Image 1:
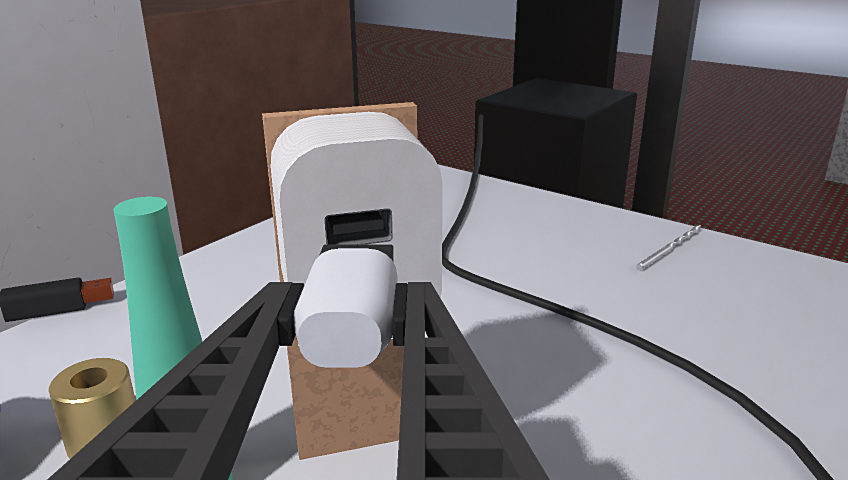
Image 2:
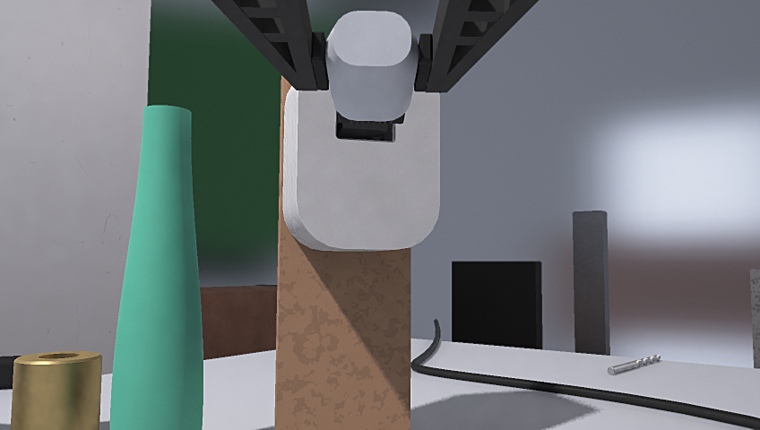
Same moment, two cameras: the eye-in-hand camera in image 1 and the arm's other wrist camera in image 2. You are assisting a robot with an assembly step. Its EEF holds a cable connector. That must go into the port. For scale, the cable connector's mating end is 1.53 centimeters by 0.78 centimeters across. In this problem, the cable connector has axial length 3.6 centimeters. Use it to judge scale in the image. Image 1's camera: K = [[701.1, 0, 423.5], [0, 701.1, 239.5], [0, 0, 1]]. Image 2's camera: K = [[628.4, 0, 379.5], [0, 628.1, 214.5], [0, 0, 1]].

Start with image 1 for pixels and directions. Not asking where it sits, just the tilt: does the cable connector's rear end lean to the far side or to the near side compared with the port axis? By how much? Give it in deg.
Near side, 10.6 degrees

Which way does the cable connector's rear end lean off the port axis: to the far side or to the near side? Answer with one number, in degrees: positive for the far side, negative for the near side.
-10.6

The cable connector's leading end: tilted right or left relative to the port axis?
Right

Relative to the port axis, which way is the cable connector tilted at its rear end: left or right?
Left

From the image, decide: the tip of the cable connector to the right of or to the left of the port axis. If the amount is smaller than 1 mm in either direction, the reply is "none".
Left
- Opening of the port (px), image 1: (359, 228)
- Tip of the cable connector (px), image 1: (358, 260)
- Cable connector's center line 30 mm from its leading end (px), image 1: (343, 323)
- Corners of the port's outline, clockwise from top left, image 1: (325, 216), (390, 209), (391, 239), (327, 247)
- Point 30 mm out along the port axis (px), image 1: (387, 287)
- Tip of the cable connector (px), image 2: (371, 107)
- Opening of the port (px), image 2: (366, 124)
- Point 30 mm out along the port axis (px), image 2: (403, 94)
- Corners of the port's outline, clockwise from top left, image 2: (337, 106), (394, 111), (394, 141), (336, 137)
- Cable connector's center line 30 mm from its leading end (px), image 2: (372, 53)
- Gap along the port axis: 16.8 mm
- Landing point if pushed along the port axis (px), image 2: (353, 123)
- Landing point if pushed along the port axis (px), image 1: (345, 230)
